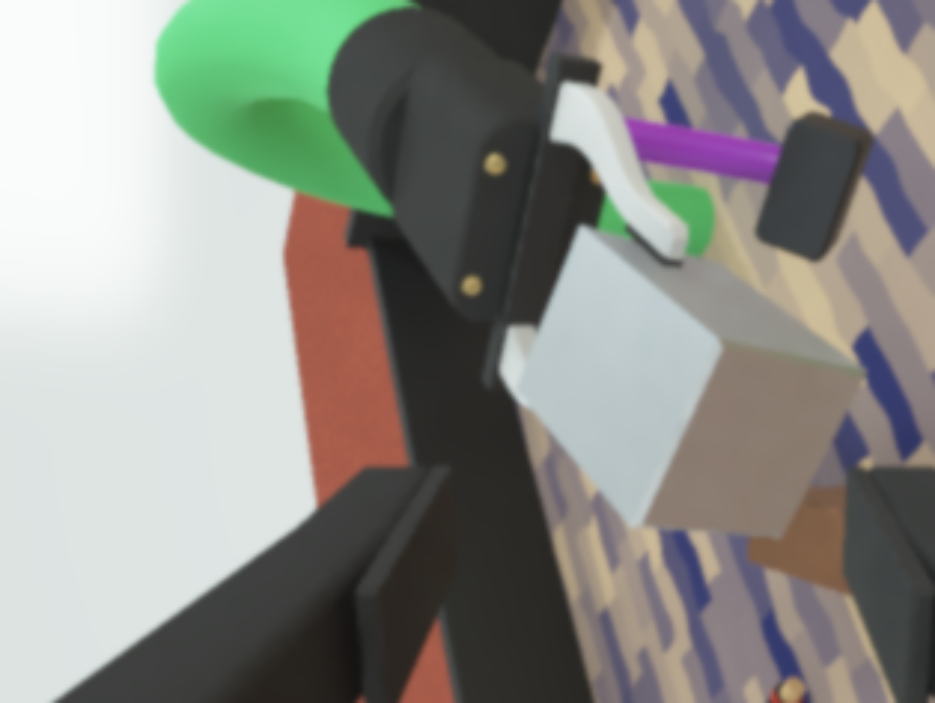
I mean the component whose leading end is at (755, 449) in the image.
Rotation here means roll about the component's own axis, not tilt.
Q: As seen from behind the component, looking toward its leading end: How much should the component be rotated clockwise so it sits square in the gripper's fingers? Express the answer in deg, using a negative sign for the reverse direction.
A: 11
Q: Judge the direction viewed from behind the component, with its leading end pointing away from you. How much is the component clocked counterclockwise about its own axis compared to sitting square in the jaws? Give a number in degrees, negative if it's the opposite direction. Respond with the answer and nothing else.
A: 11
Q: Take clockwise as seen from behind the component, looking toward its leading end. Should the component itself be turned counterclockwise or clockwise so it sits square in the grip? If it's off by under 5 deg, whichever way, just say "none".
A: Clockwise
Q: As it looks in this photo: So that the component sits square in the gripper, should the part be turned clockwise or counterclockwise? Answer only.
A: Counterclockwise
